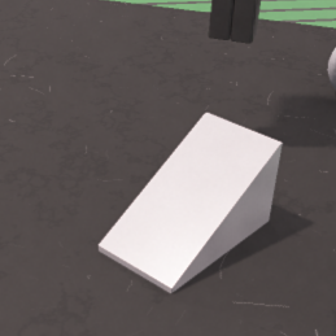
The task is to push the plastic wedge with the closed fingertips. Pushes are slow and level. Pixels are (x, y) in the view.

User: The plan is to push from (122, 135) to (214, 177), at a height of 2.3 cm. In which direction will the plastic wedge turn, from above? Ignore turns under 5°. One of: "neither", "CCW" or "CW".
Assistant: CW
